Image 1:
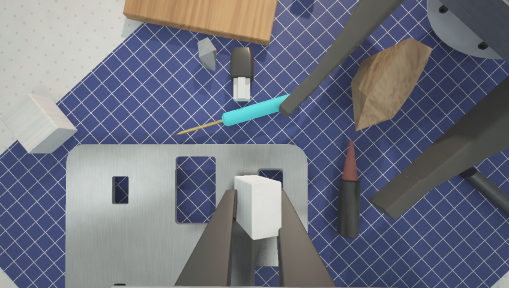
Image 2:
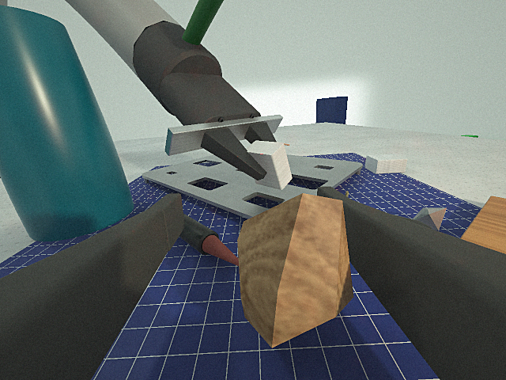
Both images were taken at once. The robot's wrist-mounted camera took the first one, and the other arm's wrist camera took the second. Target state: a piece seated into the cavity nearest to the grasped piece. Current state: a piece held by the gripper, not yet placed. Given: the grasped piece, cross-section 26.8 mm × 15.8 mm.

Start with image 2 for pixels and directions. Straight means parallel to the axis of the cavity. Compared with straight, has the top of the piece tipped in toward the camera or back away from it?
It has tipped 17.5 degrees in toward the camera.
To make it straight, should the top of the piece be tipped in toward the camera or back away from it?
It should be tipped 17.5 degrees back away from the camera.
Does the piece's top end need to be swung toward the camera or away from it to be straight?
The top end needs to be swung away from the camera.
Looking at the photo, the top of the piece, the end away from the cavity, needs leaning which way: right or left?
right
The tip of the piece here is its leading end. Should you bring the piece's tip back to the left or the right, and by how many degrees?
The left, 12.9°
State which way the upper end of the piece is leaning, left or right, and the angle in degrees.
Left, 12.9 degrees
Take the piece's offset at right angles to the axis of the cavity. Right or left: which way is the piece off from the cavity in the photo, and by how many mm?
Right, 9 mm
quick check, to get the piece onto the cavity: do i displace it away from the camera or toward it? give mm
toward the camera, 14 mm
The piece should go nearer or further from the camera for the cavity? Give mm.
Nearer, 14 mm.
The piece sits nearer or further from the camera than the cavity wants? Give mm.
Further, 14 mm.
